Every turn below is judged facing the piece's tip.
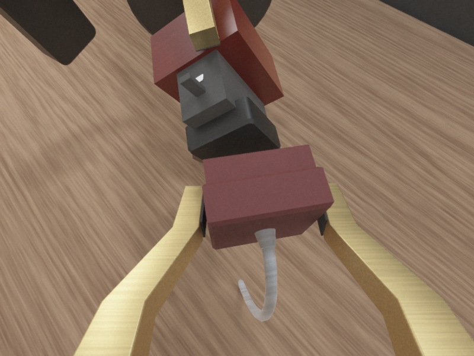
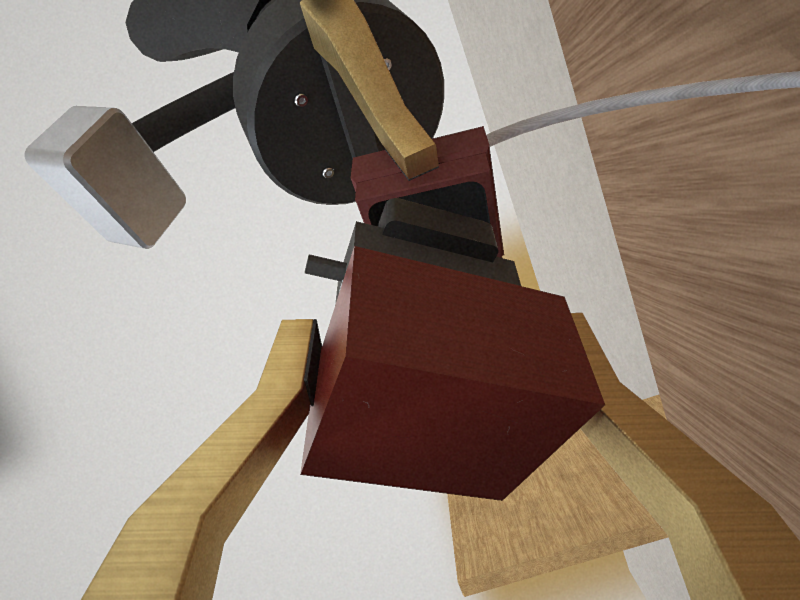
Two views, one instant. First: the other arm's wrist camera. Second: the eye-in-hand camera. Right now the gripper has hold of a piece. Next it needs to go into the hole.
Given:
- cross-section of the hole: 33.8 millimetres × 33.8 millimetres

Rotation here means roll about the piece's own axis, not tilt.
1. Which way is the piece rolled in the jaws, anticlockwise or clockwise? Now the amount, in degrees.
anticlockwise, 19.2°
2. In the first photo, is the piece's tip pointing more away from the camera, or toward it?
toward
